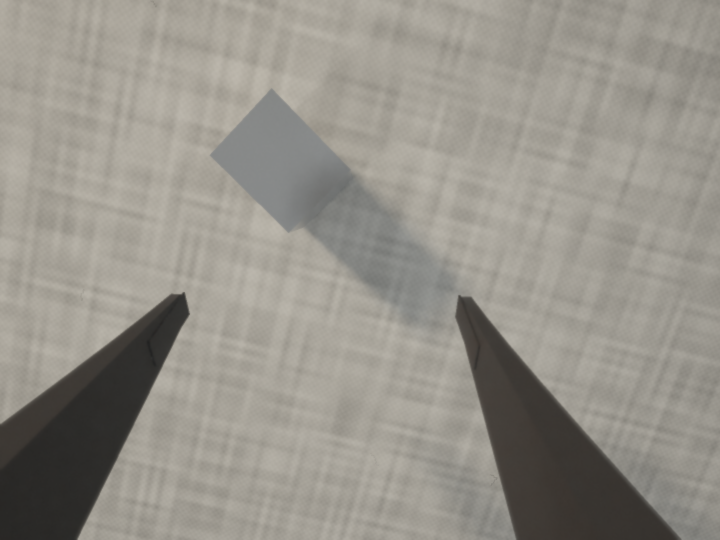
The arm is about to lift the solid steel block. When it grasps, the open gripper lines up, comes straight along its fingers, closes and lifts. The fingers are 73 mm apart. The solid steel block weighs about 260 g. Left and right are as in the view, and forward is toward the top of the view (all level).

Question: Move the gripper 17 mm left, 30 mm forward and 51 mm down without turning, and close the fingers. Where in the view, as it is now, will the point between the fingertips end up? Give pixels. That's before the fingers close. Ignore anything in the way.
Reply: (290, 196)

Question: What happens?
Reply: It slips out as the fingers close.

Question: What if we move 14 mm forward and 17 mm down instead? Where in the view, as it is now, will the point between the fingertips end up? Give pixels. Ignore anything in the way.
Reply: (326, 247)

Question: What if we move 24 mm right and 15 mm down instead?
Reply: (403, 293)
